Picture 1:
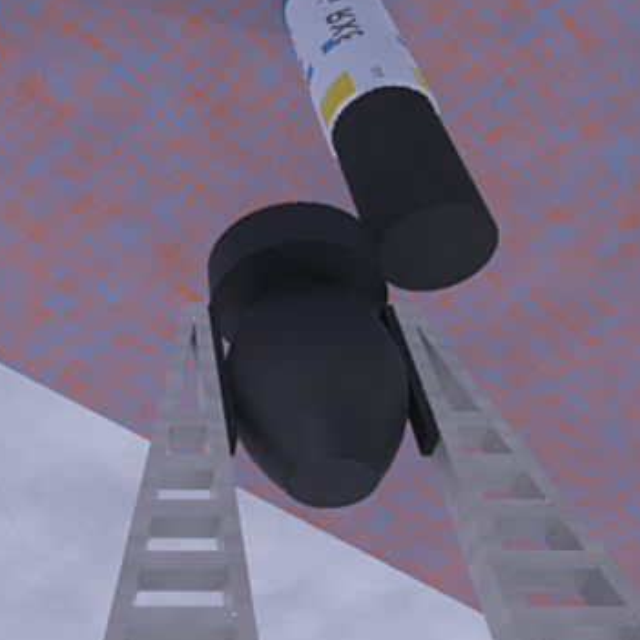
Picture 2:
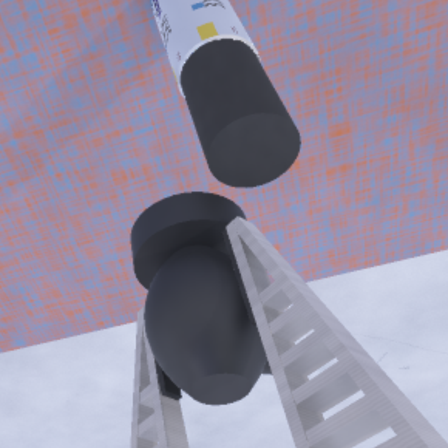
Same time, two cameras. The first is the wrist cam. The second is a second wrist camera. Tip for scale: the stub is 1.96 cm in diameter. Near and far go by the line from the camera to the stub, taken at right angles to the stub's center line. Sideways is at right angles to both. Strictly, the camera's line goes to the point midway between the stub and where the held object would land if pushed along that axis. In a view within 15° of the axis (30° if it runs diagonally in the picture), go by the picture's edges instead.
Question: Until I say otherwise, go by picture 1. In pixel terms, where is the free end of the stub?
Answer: x=436, y=249

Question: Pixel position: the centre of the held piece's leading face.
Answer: x=290, y=264

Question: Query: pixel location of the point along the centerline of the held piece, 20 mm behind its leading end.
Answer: x=308, y=359

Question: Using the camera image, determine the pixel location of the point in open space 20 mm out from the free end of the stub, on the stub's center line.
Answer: x=477, y=341

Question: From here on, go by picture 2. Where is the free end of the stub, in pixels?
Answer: x=253, y=152

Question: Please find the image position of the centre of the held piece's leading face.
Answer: x=188, y=234

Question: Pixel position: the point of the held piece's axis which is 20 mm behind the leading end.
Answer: x=202, y=301

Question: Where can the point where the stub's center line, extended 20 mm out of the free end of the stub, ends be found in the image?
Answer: x=280, y=213

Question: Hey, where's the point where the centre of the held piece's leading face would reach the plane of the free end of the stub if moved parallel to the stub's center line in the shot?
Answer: x=186, y=226

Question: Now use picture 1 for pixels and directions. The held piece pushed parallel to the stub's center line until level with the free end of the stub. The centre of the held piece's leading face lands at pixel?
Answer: x=288, y=254

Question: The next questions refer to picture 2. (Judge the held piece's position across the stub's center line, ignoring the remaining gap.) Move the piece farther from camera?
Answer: No

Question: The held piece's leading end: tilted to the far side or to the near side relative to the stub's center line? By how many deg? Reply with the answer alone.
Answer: near side, 1.6°

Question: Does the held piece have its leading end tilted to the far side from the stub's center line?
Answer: no

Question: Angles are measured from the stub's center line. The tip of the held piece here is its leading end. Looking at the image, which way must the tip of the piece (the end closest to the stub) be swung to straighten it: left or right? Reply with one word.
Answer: left

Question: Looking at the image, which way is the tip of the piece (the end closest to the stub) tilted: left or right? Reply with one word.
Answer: right

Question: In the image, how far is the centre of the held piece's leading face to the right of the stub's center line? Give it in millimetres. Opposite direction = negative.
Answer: -19.0

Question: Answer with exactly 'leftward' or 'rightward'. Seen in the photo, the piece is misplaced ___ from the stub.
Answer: leftward

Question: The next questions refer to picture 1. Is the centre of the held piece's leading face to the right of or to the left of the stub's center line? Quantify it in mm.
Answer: left, 22.3 mm
